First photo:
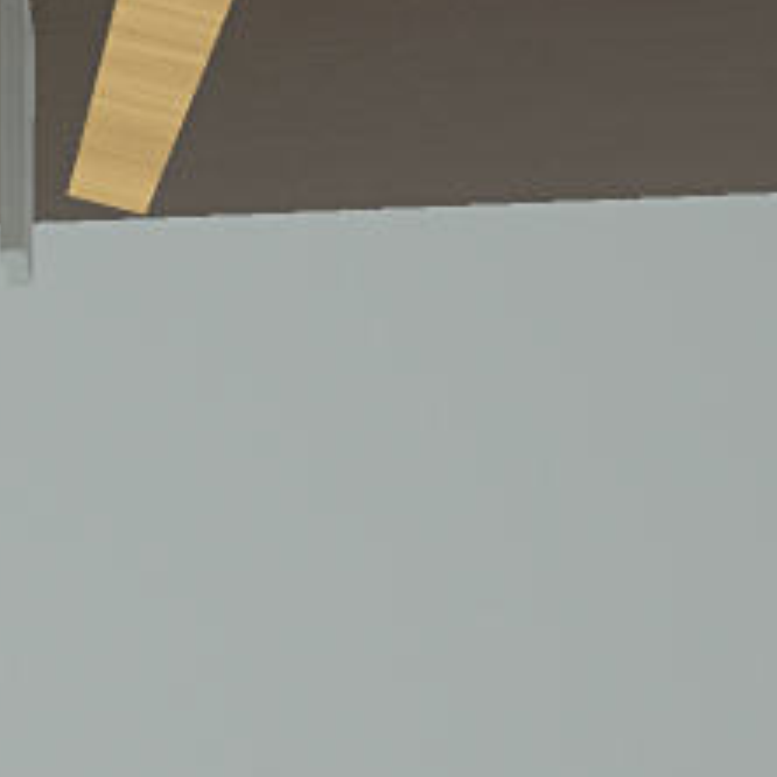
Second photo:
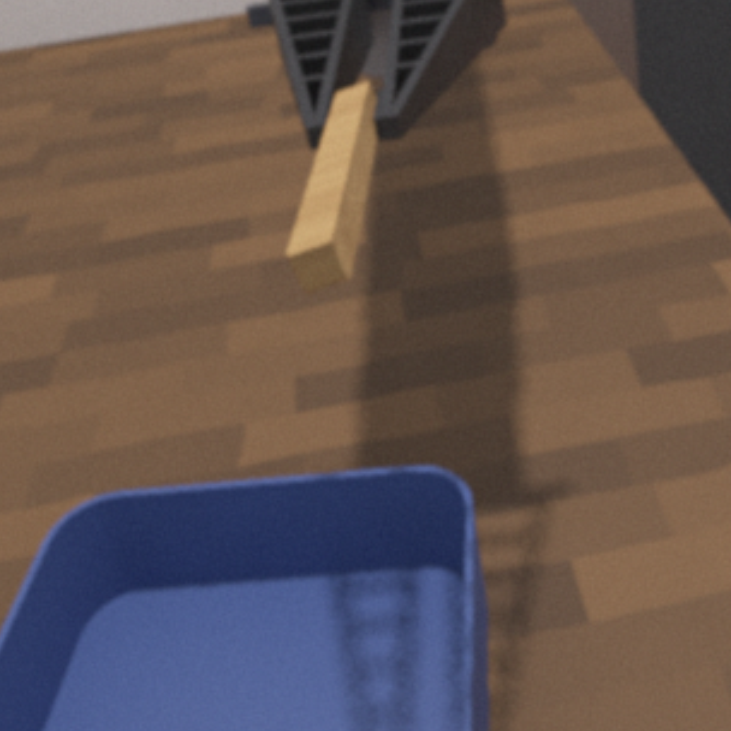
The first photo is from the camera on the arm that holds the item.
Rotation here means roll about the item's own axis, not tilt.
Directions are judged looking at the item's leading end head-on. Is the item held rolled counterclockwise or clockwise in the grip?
counterclockwise
